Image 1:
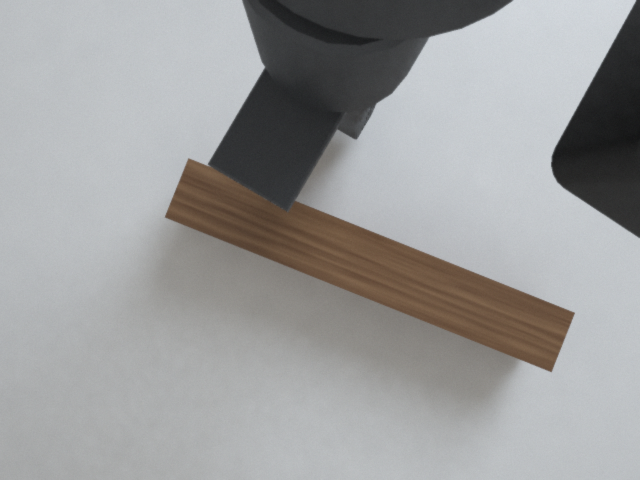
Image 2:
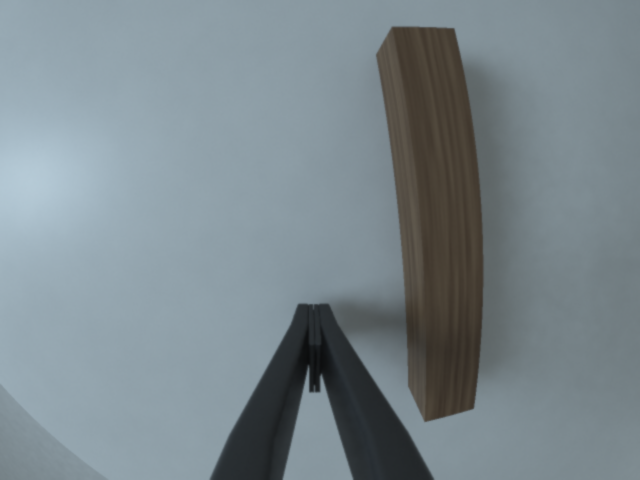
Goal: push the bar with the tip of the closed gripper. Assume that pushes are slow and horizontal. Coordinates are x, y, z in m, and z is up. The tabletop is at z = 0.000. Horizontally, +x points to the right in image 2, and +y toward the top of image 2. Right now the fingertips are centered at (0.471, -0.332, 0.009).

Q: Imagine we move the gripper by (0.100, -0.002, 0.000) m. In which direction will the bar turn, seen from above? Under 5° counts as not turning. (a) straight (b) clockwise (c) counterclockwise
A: c

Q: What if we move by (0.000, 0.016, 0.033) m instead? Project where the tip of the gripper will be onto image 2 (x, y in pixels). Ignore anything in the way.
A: (314, 324)

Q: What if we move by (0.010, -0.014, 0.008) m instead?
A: (336, 361)
